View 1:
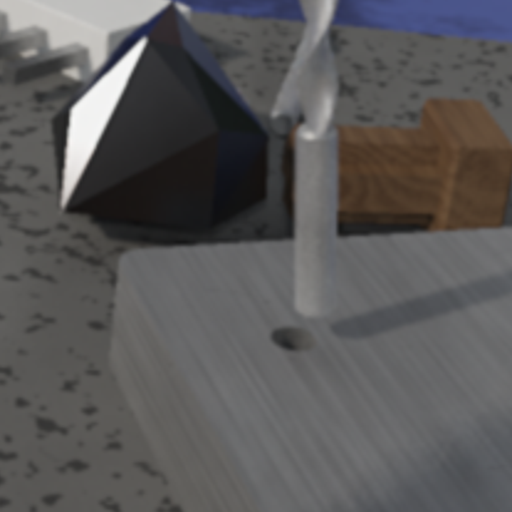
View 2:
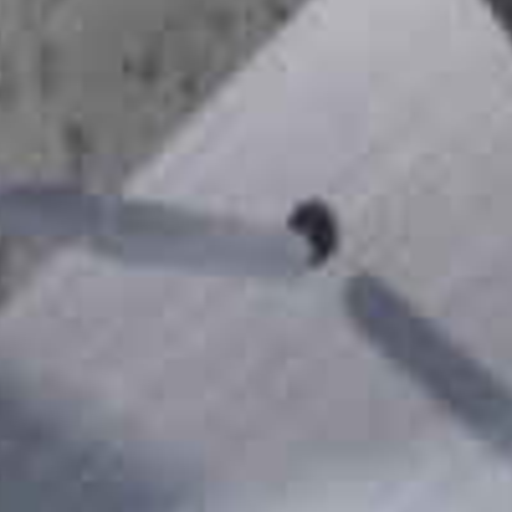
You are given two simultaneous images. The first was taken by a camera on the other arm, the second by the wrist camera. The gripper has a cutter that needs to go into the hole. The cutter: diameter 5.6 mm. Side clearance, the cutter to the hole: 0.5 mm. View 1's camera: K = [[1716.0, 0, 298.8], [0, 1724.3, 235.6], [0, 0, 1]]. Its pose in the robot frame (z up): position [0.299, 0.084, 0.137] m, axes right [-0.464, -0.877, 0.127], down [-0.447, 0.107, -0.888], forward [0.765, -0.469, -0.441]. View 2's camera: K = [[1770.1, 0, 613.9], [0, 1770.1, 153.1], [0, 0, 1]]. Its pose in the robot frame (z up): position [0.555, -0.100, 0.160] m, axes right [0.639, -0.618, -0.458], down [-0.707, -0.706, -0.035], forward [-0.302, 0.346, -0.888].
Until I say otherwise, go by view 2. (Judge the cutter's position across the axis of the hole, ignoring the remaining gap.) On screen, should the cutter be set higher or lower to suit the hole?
higher

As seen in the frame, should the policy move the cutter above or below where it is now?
Above

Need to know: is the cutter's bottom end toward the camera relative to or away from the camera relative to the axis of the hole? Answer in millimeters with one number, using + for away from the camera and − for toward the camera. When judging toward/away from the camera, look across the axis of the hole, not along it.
-1.1

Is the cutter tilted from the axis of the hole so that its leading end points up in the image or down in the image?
Down

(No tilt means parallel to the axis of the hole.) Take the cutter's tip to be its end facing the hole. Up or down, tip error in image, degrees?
Down 7.2°

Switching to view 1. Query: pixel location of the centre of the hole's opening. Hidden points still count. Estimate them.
[293, 338]

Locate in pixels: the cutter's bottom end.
[315, 310]

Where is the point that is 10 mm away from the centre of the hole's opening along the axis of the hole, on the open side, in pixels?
[302, 276]

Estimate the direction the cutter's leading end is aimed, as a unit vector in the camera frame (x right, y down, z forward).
[0.00, 0.90, 0.43]

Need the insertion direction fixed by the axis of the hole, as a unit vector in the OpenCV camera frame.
[-0.13, 0.89, 0.44]

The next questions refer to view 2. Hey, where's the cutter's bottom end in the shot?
[292, 258]

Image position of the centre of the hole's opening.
[311, 233]

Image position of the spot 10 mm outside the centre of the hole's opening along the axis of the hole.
[246, 234]

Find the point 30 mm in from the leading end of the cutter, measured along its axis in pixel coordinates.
[60, 218]

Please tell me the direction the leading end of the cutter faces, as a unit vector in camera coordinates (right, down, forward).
[0.47, 0.16, 0.87]

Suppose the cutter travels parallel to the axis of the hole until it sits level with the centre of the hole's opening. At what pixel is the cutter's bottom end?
[320, 257]

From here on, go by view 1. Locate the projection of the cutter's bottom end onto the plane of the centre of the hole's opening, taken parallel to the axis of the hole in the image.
[311, 339]
